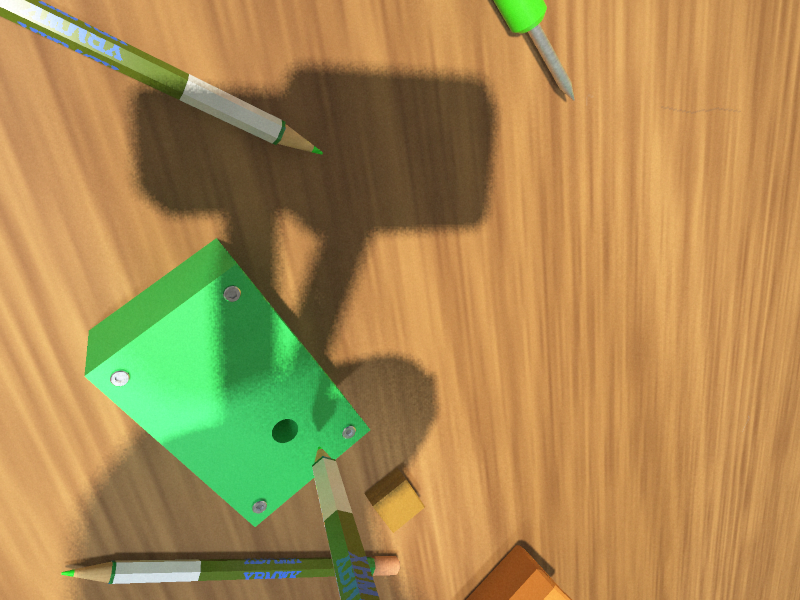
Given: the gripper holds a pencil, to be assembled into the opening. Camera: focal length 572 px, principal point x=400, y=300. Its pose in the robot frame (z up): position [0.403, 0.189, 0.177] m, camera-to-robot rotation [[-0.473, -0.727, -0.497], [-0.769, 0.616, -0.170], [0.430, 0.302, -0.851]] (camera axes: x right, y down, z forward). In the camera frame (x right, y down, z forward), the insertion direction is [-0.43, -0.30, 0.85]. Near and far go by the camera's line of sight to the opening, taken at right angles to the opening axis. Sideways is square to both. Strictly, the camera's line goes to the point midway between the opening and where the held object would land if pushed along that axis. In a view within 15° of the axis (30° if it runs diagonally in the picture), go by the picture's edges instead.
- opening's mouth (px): x=285, y=431
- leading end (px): x=319, y=447
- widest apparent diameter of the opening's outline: 28 px
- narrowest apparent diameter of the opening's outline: 22 px
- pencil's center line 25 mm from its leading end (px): x=329, y=487
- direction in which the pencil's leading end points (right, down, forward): [-0.24, -0.15, 0.96]
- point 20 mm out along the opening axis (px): x=304, y=468
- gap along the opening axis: 7 mm
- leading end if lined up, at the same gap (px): x=291, y=442
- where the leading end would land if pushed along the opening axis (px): x=312, y=436
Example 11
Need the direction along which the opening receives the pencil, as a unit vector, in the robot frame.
[0.00, 0.00, -1.00]
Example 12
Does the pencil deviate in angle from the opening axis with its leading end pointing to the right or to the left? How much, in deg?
6.7° right
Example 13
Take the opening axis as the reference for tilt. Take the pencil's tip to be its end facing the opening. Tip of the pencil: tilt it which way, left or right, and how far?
6.7° to the left
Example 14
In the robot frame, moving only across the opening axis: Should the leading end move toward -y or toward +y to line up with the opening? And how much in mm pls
5 mm +y
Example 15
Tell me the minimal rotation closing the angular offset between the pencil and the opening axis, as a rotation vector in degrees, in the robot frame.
[4, -15, 0]
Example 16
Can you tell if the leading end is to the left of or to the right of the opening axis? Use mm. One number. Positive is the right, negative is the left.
6
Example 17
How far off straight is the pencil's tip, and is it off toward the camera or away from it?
13.6°, away from the camera
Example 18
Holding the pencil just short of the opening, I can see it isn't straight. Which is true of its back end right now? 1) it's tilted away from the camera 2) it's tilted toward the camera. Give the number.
2
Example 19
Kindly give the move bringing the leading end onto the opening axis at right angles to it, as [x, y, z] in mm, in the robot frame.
[7.7, 4.8, 0.0]
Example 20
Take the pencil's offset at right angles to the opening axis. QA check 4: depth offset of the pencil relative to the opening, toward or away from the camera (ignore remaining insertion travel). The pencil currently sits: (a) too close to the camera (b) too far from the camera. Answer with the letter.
b
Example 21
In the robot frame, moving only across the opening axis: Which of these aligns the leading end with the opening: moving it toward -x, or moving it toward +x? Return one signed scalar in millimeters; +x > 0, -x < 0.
8
